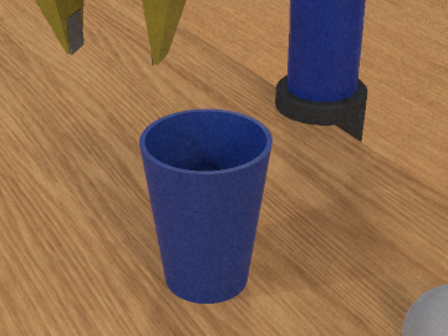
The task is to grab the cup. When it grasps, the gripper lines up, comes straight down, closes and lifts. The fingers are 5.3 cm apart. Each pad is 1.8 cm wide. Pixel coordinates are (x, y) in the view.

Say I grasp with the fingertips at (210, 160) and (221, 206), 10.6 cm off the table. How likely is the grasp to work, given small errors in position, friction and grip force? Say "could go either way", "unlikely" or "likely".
likely
